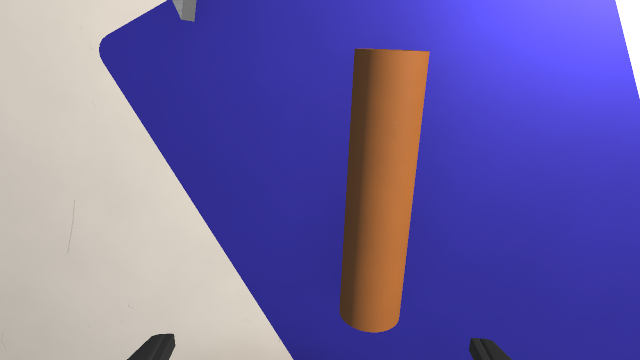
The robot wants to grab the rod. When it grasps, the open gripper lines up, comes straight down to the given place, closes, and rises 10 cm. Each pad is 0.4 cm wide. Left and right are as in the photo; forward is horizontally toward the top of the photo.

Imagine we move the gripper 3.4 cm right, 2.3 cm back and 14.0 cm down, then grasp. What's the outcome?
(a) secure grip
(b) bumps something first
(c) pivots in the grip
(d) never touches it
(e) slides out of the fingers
a

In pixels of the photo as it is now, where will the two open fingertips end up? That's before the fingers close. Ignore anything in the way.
(312, 214) and (443, 216)

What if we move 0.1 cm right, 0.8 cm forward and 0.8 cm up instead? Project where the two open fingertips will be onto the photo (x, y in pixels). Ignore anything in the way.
(167, 334) and (488, 339)

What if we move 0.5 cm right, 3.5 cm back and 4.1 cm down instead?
(233, 340) and (437, 343)
